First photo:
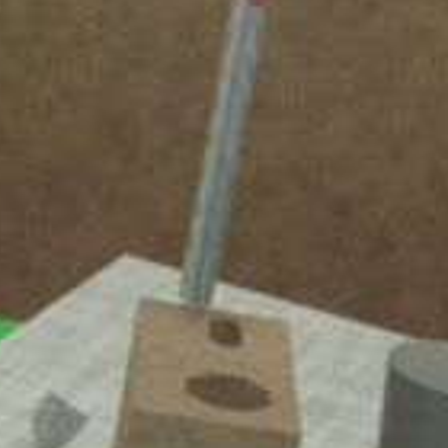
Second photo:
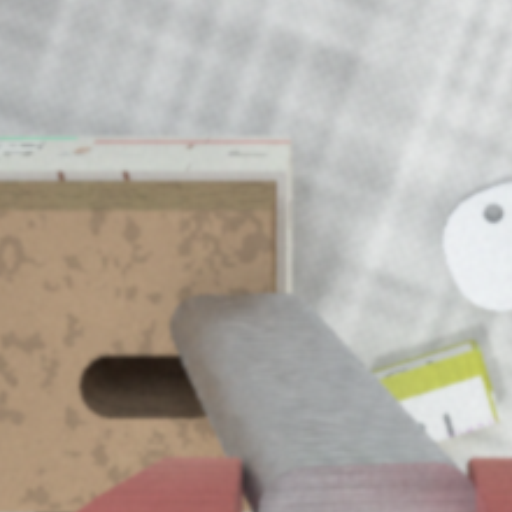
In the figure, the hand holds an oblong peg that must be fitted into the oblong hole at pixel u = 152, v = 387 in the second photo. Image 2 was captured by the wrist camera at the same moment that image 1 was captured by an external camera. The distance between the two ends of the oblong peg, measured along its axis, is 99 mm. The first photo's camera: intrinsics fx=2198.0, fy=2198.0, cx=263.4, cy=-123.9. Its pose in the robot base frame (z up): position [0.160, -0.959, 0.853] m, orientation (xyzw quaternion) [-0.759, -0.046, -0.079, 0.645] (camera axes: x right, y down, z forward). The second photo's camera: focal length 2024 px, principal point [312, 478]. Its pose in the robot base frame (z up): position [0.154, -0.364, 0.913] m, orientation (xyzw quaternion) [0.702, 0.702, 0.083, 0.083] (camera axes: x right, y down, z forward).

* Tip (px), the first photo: [195, 298]
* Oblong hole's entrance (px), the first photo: [226, 332]
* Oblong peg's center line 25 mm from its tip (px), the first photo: [211, 210]
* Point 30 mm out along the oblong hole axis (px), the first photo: [245, 228]
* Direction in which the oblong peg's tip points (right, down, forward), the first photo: [-0.18, 0.98, 0.01]
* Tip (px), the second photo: [243, 325]
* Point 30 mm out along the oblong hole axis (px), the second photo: [133, 432]
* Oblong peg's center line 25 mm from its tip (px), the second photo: [265, 359]
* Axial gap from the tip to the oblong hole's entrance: 3.6 mm
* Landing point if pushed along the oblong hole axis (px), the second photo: [244, 321]
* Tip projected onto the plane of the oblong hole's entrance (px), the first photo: [192, 310]
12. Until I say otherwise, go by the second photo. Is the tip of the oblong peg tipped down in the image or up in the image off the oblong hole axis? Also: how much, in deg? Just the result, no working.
1 degree up
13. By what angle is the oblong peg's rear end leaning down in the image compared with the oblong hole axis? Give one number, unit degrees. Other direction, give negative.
+1
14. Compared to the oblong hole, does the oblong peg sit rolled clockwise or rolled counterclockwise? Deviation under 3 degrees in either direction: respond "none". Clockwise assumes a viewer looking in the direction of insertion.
none
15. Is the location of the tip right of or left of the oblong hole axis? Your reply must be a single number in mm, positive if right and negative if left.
+12.8
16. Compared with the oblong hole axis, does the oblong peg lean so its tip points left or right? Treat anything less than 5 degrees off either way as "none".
Left
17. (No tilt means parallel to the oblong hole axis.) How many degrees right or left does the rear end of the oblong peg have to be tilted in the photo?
8° left.
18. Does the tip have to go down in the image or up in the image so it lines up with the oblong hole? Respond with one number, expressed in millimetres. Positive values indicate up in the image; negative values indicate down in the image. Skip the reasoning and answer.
-9.2
